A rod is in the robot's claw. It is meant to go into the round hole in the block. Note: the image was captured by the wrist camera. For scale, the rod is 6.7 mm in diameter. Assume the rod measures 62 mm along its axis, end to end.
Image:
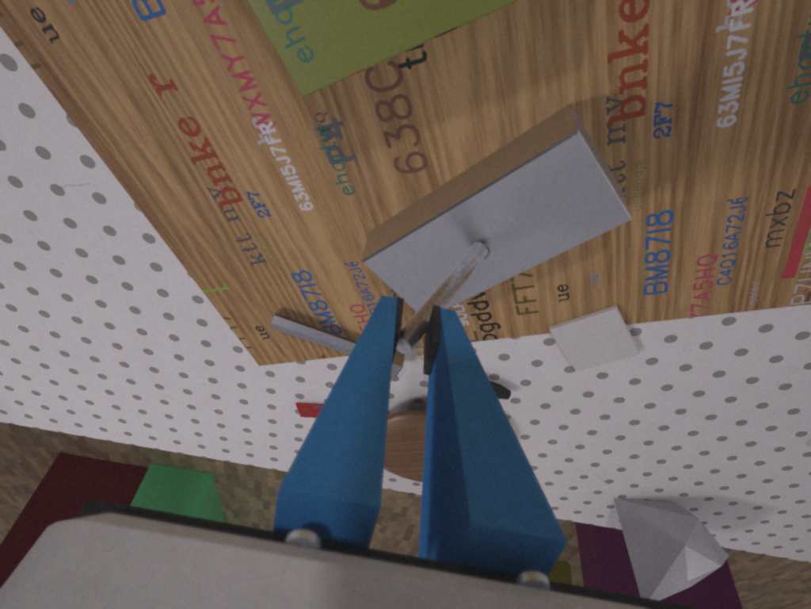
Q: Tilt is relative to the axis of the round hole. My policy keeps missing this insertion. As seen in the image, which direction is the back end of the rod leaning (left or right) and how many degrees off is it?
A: Left, 23 degrees

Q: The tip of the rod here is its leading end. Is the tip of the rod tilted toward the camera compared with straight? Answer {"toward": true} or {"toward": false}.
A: {"toward": false}

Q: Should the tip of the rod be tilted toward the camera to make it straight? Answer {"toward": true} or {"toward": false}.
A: {"toward": true}

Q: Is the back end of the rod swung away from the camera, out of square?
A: No

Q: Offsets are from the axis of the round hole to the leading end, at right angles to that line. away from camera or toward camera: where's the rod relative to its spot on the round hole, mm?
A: toward camera, 3 mm

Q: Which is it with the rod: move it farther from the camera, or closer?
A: Move it farther from the camera, 3 mm.
